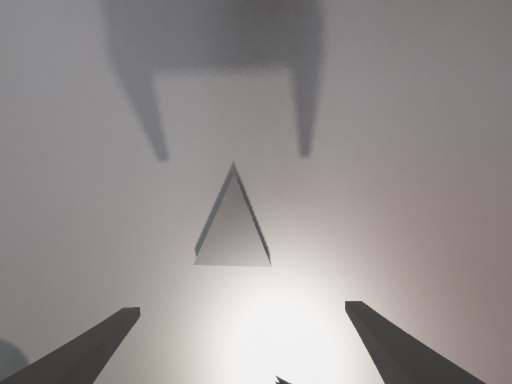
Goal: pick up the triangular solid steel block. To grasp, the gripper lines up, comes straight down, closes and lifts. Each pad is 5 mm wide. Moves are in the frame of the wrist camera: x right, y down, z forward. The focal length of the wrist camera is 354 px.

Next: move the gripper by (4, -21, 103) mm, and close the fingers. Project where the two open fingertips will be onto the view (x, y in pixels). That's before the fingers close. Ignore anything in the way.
(191, 235) and (314, 231)

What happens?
It's held firmly, and lifts cleanly.
